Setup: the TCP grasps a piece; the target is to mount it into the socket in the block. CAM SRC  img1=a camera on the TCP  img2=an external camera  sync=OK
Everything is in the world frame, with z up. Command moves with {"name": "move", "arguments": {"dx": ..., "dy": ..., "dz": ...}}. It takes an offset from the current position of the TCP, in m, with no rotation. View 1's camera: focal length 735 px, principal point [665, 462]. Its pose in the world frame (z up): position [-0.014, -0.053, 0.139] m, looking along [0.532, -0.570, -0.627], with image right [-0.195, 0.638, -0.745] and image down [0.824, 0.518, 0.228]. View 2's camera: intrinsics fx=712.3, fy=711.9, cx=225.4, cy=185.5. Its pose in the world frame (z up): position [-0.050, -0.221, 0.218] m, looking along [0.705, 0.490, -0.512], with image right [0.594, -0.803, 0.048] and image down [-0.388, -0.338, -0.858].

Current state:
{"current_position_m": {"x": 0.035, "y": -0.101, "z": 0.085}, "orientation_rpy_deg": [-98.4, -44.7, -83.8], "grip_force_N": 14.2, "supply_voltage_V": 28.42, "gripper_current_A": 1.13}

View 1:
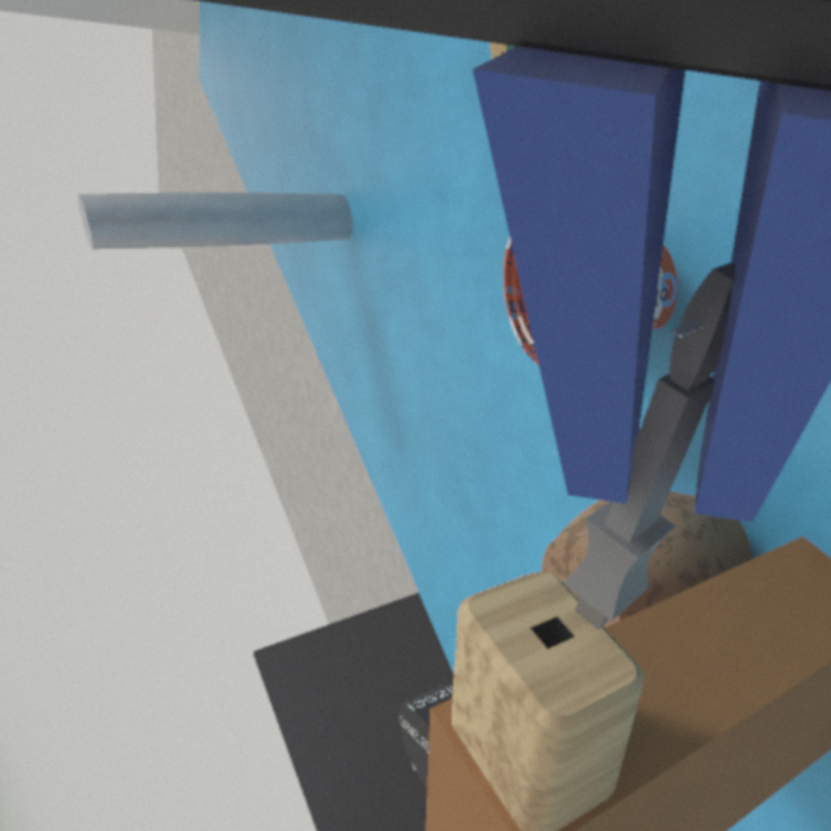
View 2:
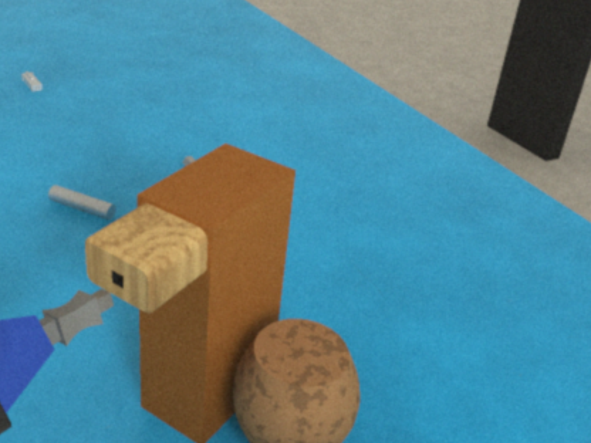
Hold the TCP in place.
{"name": "move", "arguments": {"dx": 0.000, "dy": 0.000, "dz": 0.000}}
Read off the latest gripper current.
1.13 A
